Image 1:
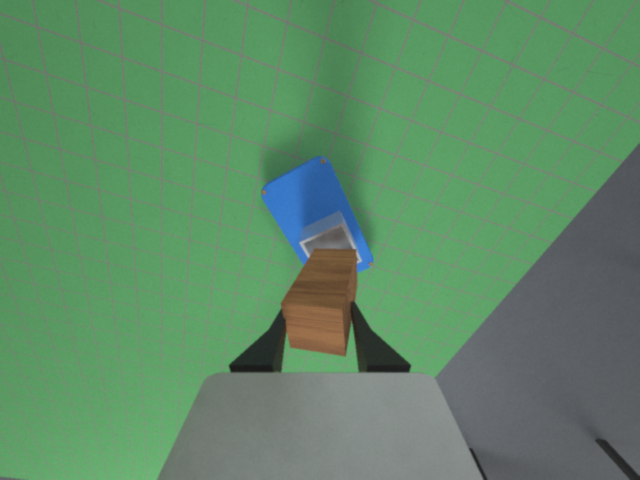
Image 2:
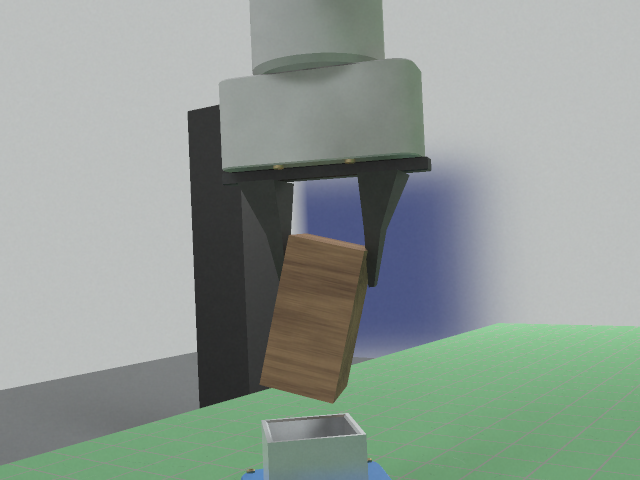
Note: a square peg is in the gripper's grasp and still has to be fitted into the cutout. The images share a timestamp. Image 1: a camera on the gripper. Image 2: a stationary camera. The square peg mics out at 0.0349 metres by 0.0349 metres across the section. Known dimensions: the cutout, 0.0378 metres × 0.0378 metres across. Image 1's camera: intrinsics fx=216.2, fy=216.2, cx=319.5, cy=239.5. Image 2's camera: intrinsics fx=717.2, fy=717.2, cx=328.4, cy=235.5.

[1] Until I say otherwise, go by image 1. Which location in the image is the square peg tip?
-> (336, 267)
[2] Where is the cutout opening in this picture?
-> (331, 252)
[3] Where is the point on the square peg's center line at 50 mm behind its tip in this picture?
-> (322, 307)
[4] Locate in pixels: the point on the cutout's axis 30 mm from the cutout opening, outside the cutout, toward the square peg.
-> (333, 270)
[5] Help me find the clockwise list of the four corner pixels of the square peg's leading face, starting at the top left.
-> (314, 248), (356, 249), (357, 285), (318, 282)
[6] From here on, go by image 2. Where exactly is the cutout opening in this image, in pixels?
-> (310, 426)
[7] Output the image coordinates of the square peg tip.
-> (304, 385)
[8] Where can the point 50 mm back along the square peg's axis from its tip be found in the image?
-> (325, 282)
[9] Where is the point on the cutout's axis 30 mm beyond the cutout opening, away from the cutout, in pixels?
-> (308, 362)
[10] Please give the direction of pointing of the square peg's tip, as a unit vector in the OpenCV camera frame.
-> [-0.20, 0.98, 0.06]
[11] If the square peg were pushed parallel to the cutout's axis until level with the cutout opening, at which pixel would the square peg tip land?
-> (306, 424)
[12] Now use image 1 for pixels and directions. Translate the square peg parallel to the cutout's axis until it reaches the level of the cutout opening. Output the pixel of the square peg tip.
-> (335, 256)
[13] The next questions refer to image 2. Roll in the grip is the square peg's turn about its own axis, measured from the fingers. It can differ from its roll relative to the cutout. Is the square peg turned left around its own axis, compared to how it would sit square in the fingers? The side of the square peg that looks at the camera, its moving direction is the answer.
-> No
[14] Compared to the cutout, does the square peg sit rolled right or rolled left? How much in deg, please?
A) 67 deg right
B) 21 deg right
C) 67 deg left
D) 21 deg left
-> D
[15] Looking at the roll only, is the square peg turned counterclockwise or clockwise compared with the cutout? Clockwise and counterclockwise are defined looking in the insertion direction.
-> Clockwise
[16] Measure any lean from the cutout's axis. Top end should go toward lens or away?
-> away
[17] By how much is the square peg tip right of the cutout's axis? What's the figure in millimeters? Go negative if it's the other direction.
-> -2.0
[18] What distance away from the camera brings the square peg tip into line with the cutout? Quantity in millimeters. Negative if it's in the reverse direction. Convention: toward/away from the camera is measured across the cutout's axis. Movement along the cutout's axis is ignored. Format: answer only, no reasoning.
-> -5.3
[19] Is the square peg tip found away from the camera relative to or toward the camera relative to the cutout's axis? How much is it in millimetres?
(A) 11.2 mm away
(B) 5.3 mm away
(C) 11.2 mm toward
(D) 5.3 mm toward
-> B
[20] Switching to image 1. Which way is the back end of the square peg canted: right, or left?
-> It's canted left.
